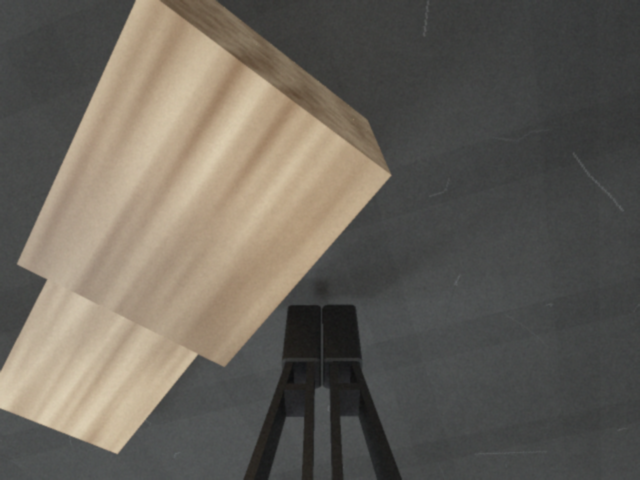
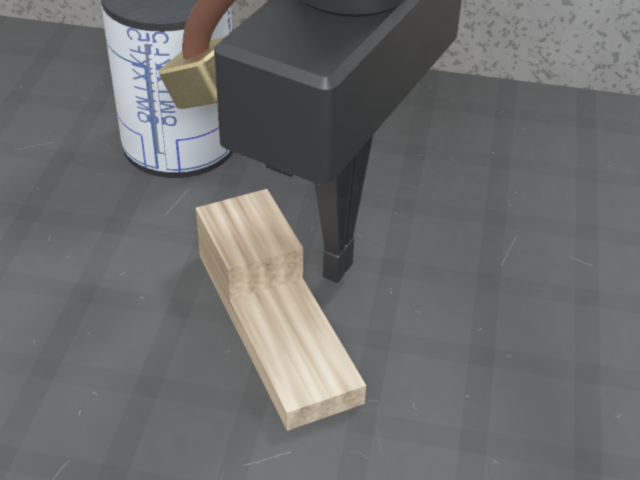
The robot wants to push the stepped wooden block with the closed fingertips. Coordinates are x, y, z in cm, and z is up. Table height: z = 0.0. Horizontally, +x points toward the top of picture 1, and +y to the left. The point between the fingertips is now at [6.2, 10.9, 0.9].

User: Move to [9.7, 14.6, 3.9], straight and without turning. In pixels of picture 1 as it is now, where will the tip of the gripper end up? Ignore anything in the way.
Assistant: [107, 269]

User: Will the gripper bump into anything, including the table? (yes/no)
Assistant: yes

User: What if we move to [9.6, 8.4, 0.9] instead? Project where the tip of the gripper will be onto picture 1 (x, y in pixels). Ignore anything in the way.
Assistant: [427, 203]
